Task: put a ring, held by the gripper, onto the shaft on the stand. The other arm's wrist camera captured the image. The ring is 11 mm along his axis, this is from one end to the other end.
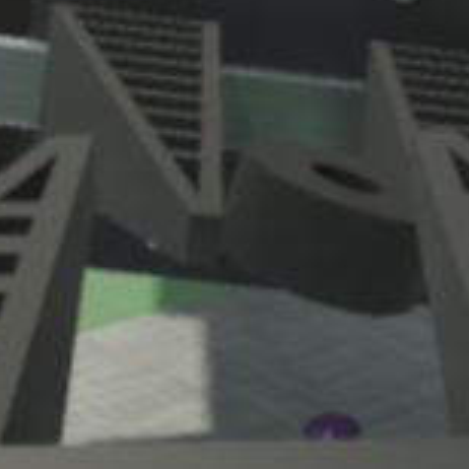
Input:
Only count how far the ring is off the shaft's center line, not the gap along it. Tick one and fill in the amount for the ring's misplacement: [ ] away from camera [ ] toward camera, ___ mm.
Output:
Away from camera, 8.8 mm
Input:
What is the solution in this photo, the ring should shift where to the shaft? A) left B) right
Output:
B
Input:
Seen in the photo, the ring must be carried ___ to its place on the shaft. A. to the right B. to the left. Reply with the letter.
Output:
A
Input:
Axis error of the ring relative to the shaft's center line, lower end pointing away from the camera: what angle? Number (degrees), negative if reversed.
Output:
-1.4
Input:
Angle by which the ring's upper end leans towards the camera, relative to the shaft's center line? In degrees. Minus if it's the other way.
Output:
-1.4
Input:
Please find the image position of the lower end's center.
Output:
(314, 270)
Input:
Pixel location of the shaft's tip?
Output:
(331, 421)
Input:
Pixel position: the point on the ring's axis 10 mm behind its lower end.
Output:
(343, 188)
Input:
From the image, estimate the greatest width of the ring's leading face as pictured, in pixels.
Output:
211
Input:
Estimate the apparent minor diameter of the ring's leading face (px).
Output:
59
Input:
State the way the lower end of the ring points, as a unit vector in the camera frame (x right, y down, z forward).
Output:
[-0.32, 0.94, 0.09]
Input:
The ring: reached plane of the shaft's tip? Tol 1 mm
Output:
no
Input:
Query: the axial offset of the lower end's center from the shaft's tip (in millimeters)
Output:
14.3
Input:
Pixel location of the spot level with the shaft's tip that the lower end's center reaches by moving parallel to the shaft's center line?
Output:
(319, 390)
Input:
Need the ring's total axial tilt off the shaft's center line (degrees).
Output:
21.1
